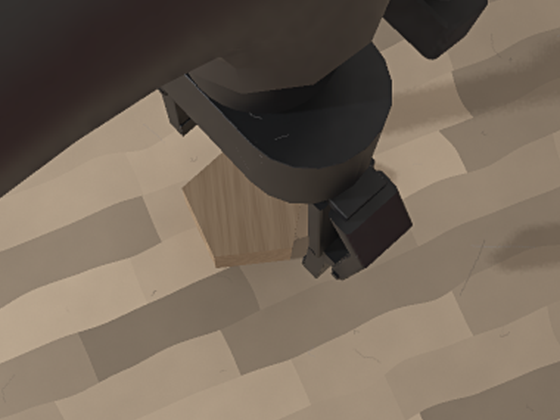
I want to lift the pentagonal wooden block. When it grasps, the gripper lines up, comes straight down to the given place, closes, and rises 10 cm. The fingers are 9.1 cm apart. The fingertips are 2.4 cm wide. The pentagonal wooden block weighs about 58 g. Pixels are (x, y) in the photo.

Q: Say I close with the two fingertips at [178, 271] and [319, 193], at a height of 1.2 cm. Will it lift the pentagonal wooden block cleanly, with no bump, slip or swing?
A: Yes
